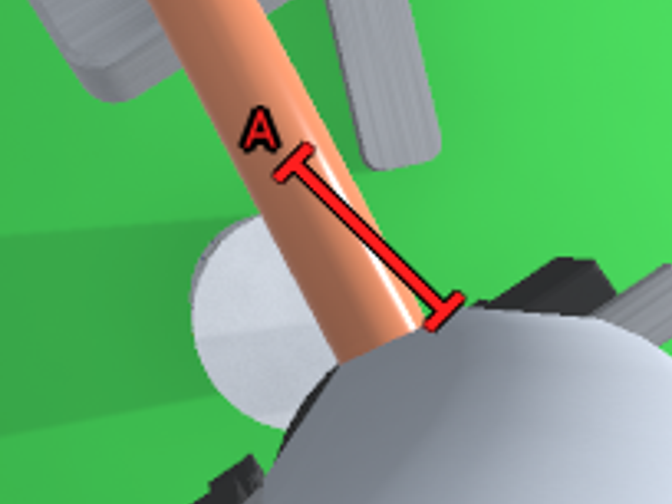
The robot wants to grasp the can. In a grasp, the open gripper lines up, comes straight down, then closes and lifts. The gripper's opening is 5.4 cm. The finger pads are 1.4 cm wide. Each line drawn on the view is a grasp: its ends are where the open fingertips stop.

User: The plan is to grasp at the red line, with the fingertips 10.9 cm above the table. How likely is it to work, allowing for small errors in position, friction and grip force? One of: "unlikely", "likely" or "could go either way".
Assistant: unlikely
